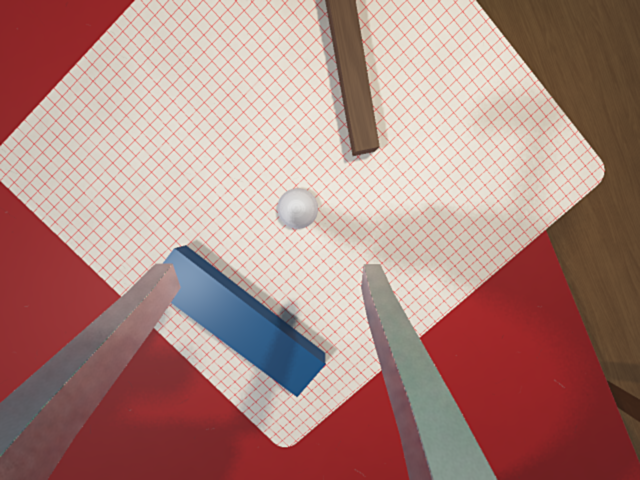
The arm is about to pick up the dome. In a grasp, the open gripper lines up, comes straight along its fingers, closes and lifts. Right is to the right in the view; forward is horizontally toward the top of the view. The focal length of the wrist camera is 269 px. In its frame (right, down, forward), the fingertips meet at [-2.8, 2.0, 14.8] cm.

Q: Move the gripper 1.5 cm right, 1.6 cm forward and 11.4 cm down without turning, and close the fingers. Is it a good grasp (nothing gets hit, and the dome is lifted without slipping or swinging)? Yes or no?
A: No
